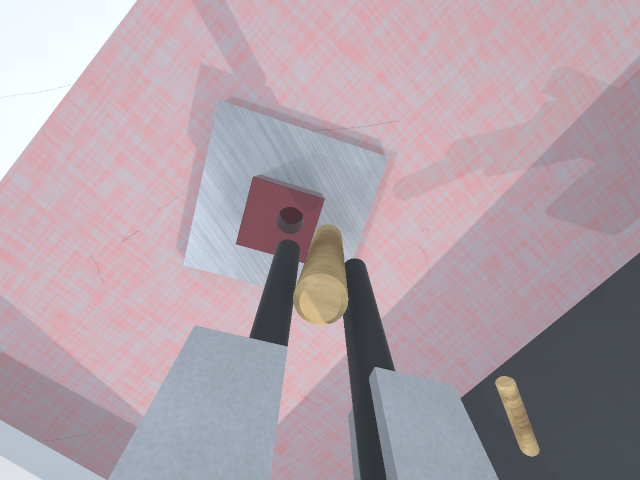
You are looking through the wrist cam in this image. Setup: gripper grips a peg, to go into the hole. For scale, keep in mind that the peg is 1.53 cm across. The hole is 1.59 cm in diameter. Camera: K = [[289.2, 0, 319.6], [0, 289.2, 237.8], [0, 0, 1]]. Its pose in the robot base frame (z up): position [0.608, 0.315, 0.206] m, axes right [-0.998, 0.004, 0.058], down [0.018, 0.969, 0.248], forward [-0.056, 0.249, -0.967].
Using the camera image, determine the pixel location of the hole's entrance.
[290, 220]
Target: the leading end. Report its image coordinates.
[328, 237]
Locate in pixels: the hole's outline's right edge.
[303, 220]
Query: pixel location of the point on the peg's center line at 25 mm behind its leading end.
[326, 248]
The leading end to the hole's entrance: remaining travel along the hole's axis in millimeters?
Can't tell exactly when looking along the axis: probably 5 to 23 mm. A side view would settle it.
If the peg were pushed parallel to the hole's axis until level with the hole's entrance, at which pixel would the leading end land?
[326, 232]
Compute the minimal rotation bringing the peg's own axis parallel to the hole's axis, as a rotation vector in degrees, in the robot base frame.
[-2, -6, 0]
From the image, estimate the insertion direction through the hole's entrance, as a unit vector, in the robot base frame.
[0.00, 0.00, -1.00]
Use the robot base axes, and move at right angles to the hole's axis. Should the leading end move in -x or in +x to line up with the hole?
+x
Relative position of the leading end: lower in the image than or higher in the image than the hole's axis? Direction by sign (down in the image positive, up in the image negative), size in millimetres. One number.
+7.5
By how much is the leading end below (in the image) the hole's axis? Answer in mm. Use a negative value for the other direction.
+7.5
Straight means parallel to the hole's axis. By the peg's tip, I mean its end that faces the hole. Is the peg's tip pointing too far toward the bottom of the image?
Yes
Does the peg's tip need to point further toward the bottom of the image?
No
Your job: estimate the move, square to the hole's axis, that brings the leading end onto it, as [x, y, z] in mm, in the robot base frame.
[21.1, -7.6, 0.0]
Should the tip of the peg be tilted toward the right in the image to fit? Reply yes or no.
no
